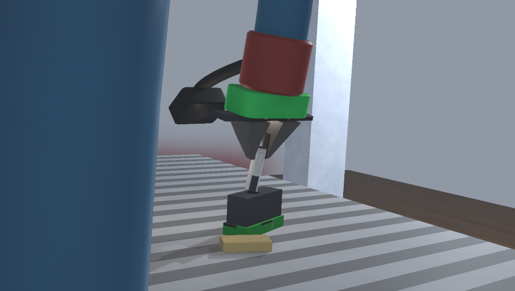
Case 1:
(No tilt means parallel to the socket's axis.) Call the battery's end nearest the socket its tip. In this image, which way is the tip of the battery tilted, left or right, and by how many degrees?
Left, 10 degrees
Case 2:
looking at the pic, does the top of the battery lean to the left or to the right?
right
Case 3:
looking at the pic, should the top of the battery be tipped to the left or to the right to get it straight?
left
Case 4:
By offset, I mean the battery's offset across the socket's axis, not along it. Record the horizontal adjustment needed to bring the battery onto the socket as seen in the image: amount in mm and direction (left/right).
2.8 mm right
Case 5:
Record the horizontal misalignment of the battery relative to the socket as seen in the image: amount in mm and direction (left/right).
2.8 mm left
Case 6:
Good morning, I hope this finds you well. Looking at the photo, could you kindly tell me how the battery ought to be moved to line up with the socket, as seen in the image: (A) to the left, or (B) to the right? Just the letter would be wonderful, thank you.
B
